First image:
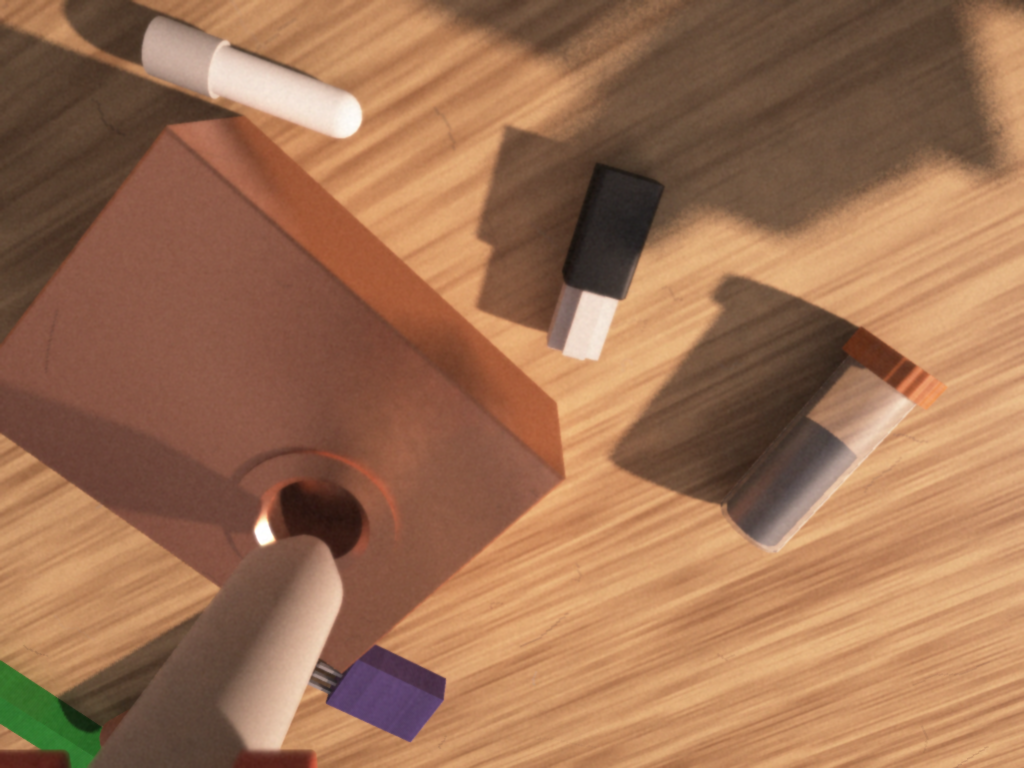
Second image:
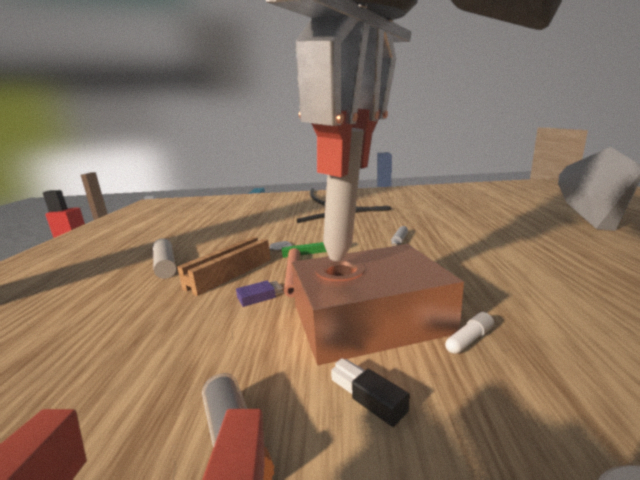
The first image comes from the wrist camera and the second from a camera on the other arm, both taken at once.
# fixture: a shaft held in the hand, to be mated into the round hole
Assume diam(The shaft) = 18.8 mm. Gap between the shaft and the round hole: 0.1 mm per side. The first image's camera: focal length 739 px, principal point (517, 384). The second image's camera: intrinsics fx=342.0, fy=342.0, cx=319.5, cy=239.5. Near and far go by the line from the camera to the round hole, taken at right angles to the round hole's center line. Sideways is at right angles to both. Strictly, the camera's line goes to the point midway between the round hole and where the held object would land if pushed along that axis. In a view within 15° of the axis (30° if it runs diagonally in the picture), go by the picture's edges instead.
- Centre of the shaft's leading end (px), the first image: (306, 558)
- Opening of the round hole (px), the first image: (312, 527)
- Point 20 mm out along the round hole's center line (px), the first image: (281, 592)
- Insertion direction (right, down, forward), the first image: [0.00, -0.38, 0.93]
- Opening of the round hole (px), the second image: (340, 268)
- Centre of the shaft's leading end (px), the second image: (336, 257)
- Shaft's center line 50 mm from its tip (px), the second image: (342, 183)
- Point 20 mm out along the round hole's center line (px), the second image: (338, 240)
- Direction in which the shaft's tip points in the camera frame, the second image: [-0.05, 0.91, 0.41]
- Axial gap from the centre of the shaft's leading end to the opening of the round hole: 7.6 mm
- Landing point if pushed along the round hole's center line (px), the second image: (337, 268)
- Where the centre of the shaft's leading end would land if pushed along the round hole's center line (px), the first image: (316, 535)

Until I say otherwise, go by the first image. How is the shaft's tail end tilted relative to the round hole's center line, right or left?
Left

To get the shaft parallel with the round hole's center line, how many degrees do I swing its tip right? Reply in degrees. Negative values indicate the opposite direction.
-3

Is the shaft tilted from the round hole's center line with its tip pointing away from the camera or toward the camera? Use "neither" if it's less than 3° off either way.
Away

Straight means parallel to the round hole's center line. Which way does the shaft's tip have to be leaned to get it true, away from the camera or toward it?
Toward

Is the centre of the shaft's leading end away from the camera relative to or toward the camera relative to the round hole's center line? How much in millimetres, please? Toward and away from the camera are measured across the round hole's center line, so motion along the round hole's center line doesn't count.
Away, 1.4 mm
